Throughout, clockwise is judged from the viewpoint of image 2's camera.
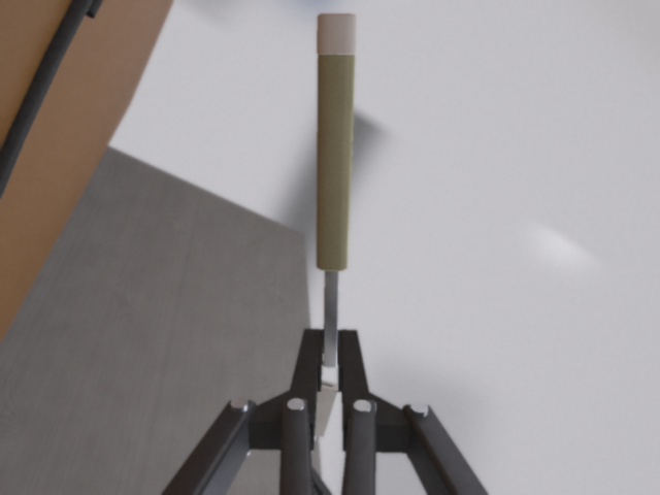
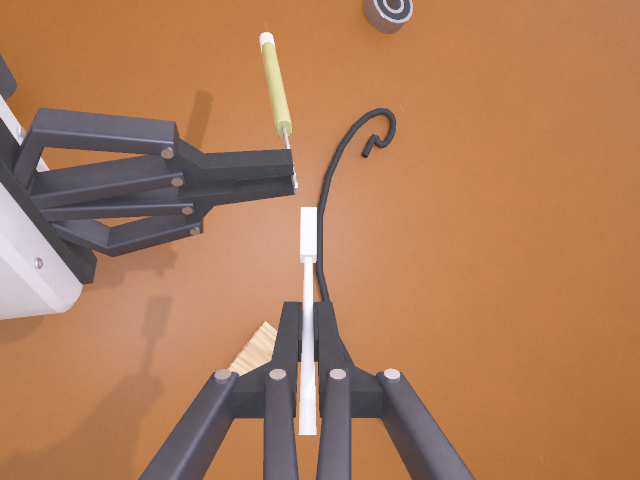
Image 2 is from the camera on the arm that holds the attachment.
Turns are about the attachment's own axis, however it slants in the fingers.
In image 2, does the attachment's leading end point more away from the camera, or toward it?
away
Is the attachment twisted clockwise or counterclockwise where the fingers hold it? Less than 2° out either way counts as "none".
none
